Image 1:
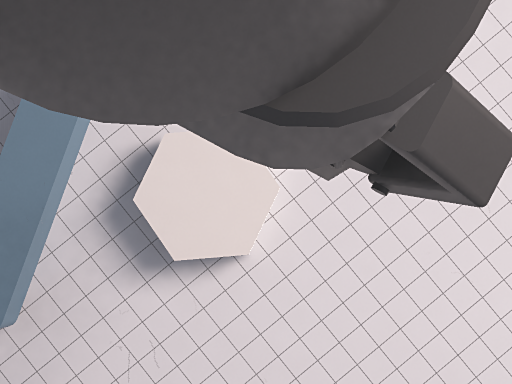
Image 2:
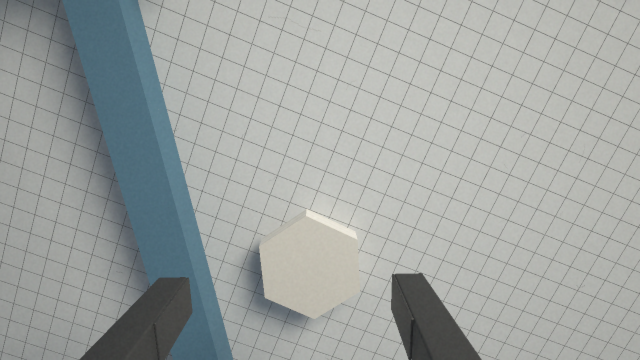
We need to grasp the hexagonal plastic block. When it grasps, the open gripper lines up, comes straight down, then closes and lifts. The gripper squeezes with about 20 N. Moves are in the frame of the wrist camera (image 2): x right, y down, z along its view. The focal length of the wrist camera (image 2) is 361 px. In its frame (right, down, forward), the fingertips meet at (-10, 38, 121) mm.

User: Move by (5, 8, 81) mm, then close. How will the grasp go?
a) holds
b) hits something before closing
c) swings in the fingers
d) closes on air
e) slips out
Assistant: a

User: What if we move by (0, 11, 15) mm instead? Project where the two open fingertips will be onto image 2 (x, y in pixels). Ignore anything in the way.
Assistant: (205, 312) and (383, 309)
